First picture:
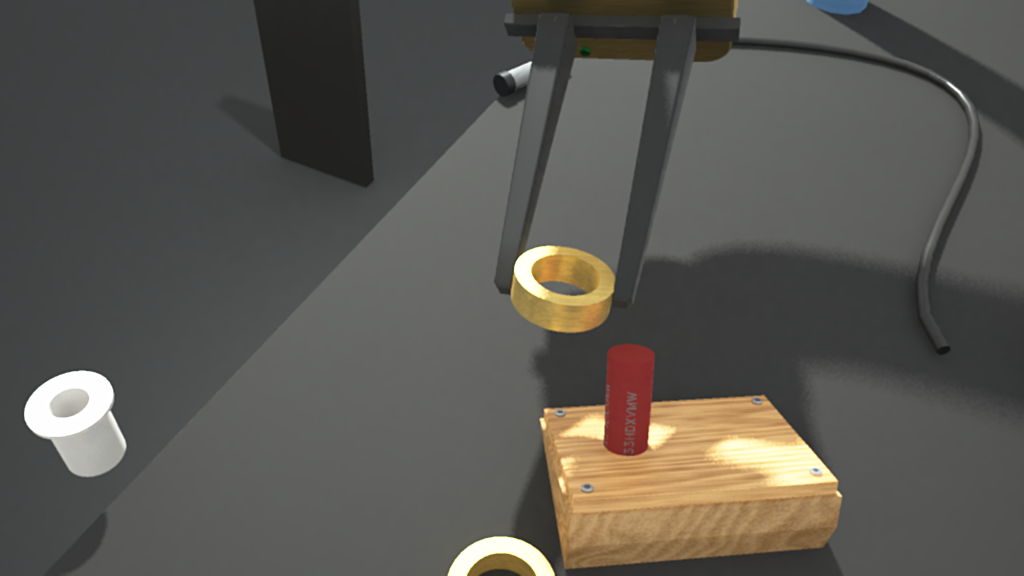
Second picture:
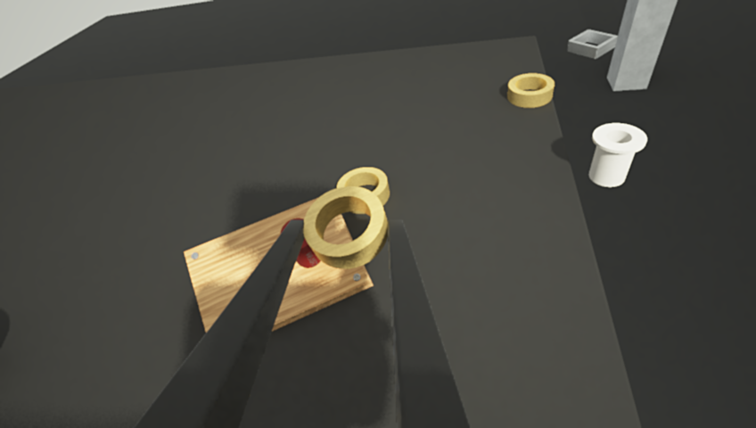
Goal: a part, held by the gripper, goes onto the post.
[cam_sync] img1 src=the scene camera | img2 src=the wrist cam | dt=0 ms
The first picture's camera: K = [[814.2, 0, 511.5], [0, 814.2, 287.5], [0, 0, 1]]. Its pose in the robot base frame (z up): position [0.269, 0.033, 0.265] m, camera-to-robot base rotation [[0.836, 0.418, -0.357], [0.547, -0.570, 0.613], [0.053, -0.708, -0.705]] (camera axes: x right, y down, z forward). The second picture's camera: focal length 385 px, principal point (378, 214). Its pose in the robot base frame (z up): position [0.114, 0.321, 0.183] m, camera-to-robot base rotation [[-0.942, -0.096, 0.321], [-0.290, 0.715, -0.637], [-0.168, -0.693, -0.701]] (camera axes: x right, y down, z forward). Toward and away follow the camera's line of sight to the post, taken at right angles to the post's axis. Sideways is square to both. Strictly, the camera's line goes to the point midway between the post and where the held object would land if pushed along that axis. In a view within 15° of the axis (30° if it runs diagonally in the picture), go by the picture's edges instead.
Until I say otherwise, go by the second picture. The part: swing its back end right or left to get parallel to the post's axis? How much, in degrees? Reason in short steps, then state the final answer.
Leading end at (349, 233)
10 mm back along its center line: (344, 221)
If it were straight, that would be at (348, 225)
The difference has a component of 2.3 px left
At about 2.31 px/mm, that's 2.3 / 2.31 = 1.0 mm
Its back end leans asin(1.0 / 10) = 6° that way, so its leading end points right
So: Right, 6 degrees
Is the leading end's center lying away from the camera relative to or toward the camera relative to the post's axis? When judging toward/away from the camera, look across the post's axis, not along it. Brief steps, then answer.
The second picture: leading end at (349, 233), post at (296, 233)
The first picture: leading end at (560, 301), post at (631, 353)
Let g be the gap along the axis, d the offset away from the second picture's camera, and s the offset to the right in the second picture
s ≈ 23.1 mm
In the second picture it looks -11.8 mm out along the axis: 0.39 g + 0.91 d - 0.14 s = -11.8
In the first picture it looks 17.1 mm out along the axis: 0.9 g - 0.41 d - 0.11 s = 17.1
Solving: g = 14.7 mm, d = -15.7 mm
So: Toward
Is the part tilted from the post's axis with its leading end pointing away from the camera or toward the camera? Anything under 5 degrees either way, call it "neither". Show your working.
Leading end at (349, 233)
10 mm back along its center line: (344, 221)
If it were straight, that would be at (348, 225)
The difference has a component of 5.7 px away from the camera
At about 2.16 px/mm, that's 5.7 / 2.16 = 2.6 mm
Its back end leans asin(2.6 / 10) = 15° that way, so its leading end points toward the camera
So: Toward
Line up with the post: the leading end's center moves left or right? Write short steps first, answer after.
Leading end at (349, 233), post at (296, 233)
Gap along the axis ≈ 14.6 mm
Pushed straight on, it lands at (351, 243)
Its miss has a component of 47.5 px right
Scale that way ≈ 2.05 px/mm
Offset = 47.5 / 2.05 = 23.2 mm
So: Left
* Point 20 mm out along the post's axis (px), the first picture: (634, 301)
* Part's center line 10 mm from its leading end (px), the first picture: (564, 278)
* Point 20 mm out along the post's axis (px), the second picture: (288, 218)
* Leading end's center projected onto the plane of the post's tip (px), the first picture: (559, 338)
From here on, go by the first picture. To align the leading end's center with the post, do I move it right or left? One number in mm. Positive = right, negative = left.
25.9
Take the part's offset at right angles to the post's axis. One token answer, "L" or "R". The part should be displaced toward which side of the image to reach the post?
R
